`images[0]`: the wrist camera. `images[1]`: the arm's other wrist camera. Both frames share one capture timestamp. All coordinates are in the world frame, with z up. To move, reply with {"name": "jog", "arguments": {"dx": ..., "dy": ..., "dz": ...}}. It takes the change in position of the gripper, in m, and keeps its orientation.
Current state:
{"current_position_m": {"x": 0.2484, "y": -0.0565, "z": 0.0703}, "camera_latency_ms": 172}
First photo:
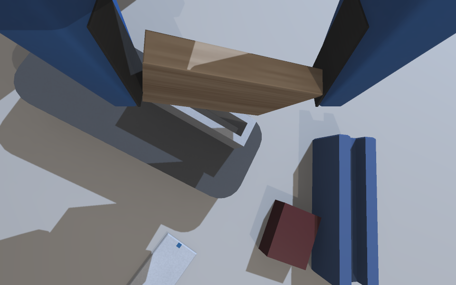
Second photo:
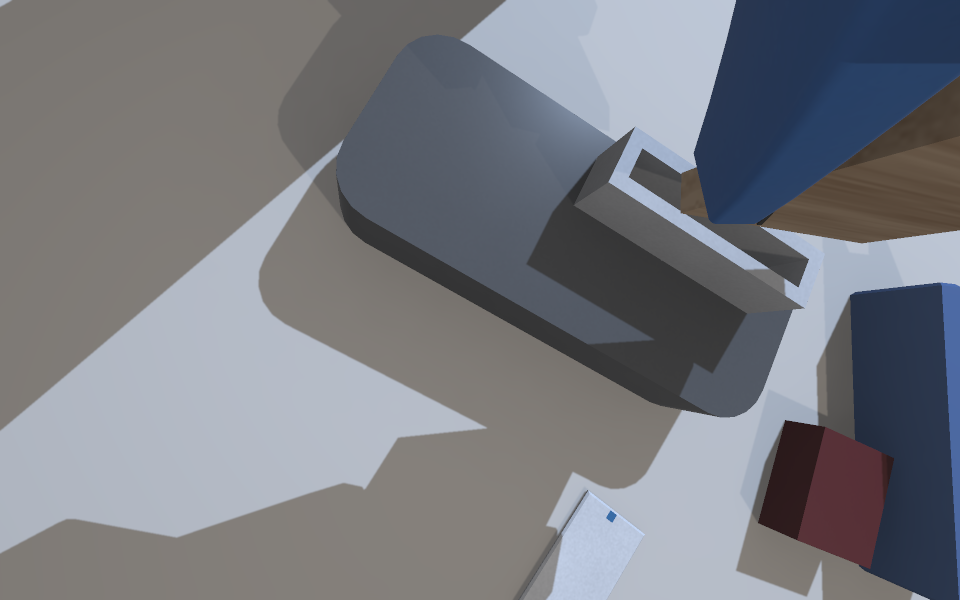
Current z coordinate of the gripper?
0.0703 m

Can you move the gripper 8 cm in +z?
{"name": "jog", "arguments": {"dx": 0.0000, "dy": 0.0000, "dz": 0.0800}}

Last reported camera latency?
172 ms
